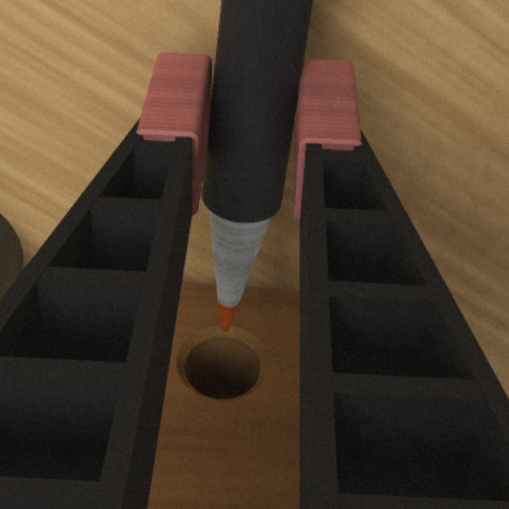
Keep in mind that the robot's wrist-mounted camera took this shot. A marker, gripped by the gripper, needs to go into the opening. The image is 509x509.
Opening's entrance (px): (222, 361)
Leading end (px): (224, 329)
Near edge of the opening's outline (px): (220, 393)
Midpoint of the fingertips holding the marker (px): (254, 94)
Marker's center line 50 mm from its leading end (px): (250, 129)
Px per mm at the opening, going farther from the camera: 3.9
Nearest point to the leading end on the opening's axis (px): (224, 330)
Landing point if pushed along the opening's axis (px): (222, 360)

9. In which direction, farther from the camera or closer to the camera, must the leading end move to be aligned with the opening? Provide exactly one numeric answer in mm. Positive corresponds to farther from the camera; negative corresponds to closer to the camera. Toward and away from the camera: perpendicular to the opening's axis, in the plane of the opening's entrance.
-0.1

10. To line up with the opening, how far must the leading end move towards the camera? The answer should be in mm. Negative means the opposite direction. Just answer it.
0.1

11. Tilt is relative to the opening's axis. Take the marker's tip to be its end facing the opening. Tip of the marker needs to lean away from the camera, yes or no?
Yes

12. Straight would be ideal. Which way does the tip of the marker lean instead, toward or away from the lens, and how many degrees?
Toward the lens, 2°

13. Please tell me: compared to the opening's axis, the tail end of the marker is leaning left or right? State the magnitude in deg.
Right, 3°
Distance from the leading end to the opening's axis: 0.1 mm
